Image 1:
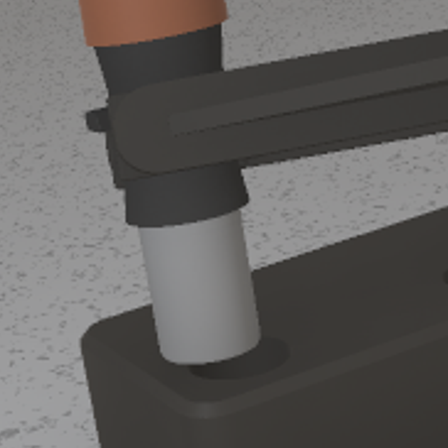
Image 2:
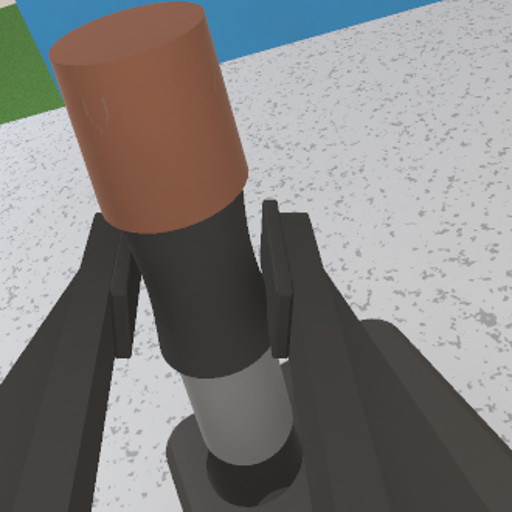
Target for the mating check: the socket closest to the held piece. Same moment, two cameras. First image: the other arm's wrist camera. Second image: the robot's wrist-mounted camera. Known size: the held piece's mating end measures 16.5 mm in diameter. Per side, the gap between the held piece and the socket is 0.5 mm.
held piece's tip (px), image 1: [211, 347]

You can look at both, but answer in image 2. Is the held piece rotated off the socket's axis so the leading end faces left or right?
left
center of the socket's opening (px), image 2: [254, 455]
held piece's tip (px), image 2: [247, 423]

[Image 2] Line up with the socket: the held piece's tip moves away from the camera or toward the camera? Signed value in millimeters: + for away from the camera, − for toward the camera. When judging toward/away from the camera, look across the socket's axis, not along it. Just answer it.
-4

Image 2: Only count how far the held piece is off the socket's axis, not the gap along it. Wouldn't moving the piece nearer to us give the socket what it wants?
Yes
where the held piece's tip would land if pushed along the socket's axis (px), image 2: [252, 433]
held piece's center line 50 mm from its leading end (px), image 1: [158, 40]
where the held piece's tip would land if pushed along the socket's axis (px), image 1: [213, 362]
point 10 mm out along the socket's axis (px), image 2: [236, 417]
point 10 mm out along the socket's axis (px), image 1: [230, 301]
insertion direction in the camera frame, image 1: [0.17, 0.89, 0.41]
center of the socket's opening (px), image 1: [238, 357]
